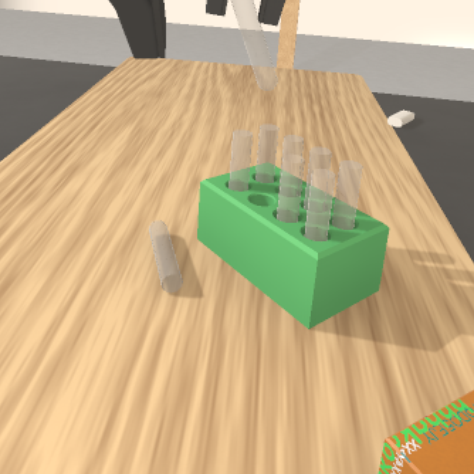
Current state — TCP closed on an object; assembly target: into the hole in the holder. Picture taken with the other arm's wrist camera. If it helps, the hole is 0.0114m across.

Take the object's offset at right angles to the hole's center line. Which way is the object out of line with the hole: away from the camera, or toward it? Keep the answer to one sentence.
It is out of line away from the camera.

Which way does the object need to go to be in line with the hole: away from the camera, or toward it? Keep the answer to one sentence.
It needs to go toward the camera.

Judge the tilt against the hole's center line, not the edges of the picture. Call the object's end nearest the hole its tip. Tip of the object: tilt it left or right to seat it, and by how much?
Left by 21.5°
